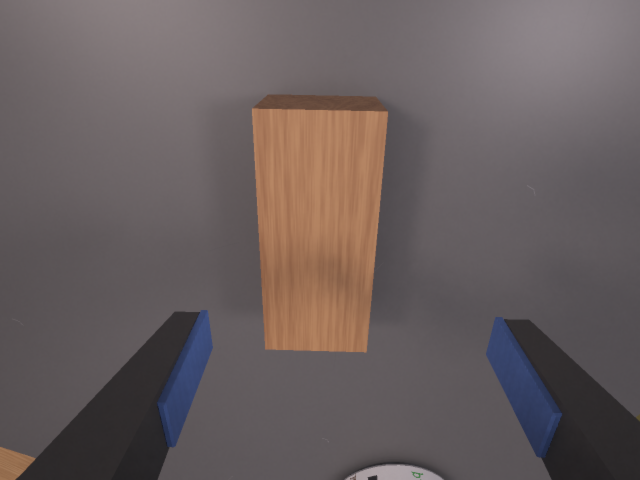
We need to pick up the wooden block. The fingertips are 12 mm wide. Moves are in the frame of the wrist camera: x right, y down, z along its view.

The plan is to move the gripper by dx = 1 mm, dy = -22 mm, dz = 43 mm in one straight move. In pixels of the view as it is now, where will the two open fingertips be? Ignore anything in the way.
(247, 240) and (440, 244)

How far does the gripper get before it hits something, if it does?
All the way

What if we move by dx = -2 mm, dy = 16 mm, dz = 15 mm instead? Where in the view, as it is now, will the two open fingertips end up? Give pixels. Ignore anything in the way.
(217, 374) and (459, 380)

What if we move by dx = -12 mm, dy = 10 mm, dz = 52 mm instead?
(216, 324) and (399, 328)

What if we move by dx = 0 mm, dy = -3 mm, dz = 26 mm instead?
(233, 300) and (453, 305)

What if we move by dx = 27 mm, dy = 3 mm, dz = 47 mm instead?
(321, 308) and (510, 313)

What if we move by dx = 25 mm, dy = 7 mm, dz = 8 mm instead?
(312, 349) and (571, 356)

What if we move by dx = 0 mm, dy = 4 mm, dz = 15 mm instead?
(225, 330) and (467, 335)

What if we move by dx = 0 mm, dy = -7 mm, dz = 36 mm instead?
(240, 284) and (443, 289)

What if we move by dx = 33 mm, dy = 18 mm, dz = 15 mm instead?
(341, 379) and (585, 385)
